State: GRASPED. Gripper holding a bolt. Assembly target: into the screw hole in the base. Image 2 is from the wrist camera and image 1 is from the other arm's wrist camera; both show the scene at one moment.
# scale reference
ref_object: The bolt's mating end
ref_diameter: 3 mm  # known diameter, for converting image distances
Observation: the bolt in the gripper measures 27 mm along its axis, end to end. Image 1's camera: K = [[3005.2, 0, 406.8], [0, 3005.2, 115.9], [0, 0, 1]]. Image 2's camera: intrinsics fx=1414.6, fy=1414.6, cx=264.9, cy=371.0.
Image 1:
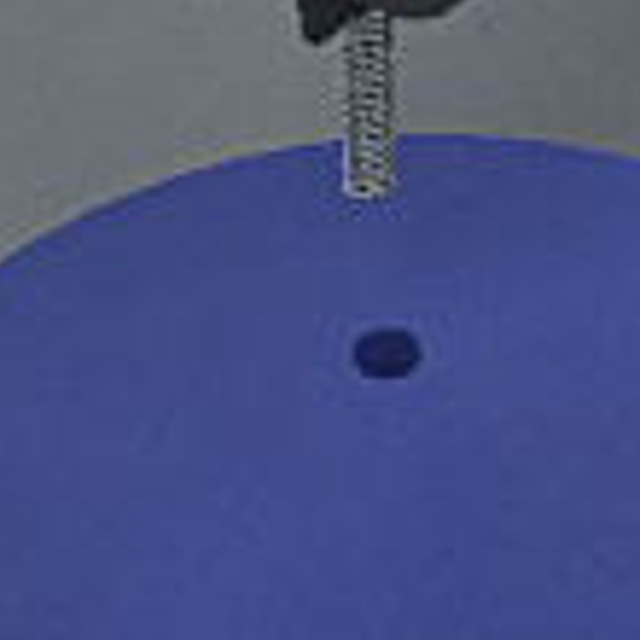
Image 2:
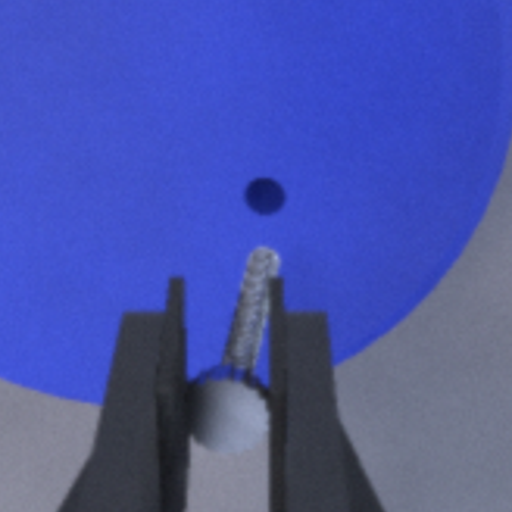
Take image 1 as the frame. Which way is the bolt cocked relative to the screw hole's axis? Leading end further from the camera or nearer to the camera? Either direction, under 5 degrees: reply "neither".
neither
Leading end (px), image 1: (367, 185)
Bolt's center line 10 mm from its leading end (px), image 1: (366, 64)
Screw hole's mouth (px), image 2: (264, 196)
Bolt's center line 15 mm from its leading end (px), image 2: (244, 339)

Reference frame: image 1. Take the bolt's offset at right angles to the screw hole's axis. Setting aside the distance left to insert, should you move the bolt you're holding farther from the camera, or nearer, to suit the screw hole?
Nearer

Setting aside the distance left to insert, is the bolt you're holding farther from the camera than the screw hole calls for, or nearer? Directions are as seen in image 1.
Farther
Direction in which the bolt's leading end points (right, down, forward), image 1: [0.00, 0.71, 0.71]
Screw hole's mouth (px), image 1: (387, 353)
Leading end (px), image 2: (264, 260)
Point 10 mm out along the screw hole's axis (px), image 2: (253, 239)
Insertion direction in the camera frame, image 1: [0.00, 0.71, 0.71]
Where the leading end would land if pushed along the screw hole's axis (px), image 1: (369, 339)

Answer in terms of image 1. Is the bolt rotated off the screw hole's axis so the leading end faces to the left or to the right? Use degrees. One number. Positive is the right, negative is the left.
0.0
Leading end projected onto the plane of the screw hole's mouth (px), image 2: (280, 197)
